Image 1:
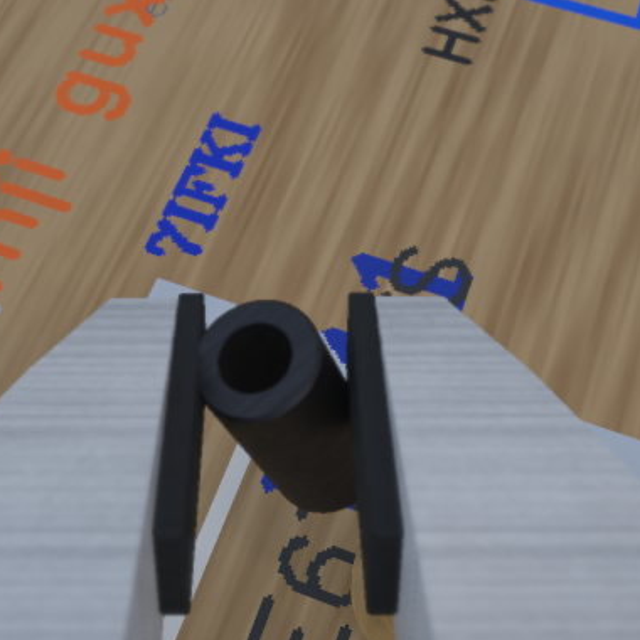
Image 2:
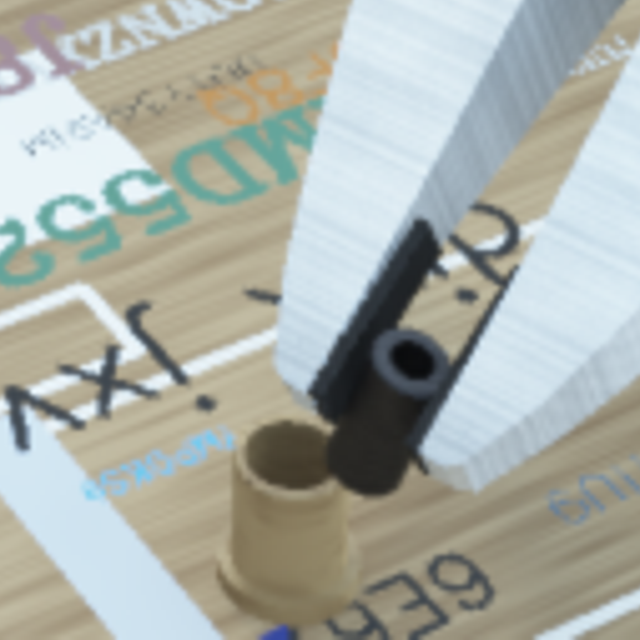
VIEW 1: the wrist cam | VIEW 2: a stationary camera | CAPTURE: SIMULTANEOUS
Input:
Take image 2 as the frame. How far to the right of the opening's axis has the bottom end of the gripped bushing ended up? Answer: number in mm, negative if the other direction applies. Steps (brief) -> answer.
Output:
Tip at (364, 462), opening at (292, 455)
Gap along the axis ≈ 11.0 mm
Pushed straight in, it lands at (361, 518)
Its miss has a component of 72.0 px to the right
Scale that way ≈ 6.94 px/mm
Offset = 72.0 / 6.94 = 10.4 mm
Answer: 10.4
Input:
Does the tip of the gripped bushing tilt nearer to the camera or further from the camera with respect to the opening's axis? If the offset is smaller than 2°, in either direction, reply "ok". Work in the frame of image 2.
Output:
Further
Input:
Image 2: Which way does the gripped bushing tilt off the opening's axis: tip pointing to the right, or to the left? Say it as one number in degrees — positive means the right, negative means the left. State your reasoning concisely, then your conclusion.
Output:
Tip at (364, 462)
20 mm back along its center line: (403, 380)
If it were straight, that would be at (369, 358)
The difference has a component of 34.6 px to the right
At about 7.27 px/mm, that's 34.6 / 7.27 = 4.8 mm
Its tail end leans asin(4.8 / 20) = 14° that way, so its tip points to the left
Answer: -14
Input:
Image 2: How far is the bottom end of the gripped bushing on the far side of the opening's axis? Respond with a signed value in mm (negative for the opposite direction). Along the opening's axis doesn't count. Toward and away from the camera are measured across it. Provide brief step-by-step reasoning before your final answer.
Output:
Image 2: tip at (364, 462), opening at (292, 455)
Image 1: tip at (326, 458), opening at (460, 531)
Let g be the gap along the axis, d the offset away from image 2's camera, and s the offset to the right in image 2
s ≈ 10.4 mm
In image 2 it looks -0.2 mm out along the axis: 0.72 g + 0.7 d - 0.01 s = -0.2
In image 1 it looks -15.2 mm across the axis (right is positive): 0.85 d - 0.53 s = -15.2
Solving: g = 10.9 mm, d = -11.4 mm
Answer: -11.4
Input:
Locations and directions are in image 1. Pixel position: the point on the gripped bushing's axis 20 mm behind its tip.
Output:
(270, 379)
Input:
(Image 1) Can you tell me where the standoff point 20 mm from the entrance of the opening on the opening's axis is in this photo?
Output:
(488, 466)
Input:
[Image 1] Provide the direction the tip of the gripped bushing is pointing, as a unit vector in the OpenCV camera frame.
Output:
[0.30, 0.48, 0.83]
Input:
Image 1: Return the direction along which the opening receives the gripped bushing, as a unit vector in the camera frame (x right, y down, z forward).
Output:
[0.02, 0.50, 0.87]
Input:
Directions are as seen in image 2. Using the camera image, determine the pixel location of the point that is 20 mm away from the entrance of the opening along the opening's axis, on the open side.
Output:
(295, 353)
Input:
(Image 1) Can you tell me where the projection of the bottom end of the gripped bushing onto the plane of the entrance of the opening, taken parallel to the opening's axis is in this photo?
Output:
(322, 494)
